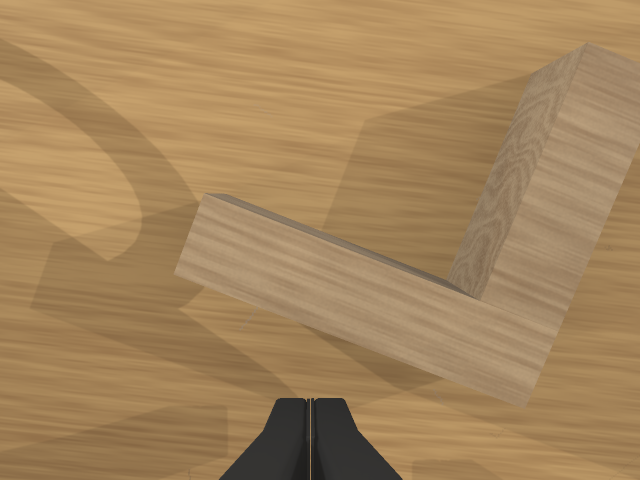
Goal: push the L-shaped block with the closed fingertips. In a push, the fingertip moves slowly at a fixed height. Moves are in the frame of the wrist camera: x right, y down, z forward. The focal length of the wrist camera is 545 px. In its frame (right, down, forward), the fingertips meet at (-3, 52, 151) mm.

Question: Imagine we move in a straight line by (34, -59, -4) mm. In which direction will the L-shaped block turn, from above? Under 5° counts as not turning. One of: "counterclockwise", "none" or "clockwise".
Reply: clockwise

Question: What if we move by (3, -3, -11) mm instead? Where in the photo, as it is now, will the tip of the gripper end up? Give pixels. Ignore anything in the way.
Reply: (320, 432)

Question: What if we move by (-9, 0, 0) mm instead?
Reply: (276, 427)

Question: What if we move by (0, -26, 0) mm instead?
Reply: (309, 331)

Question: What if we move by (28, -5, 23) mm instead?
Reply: (400, 386)

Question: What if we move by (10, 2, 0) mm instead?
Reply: (345, 434)
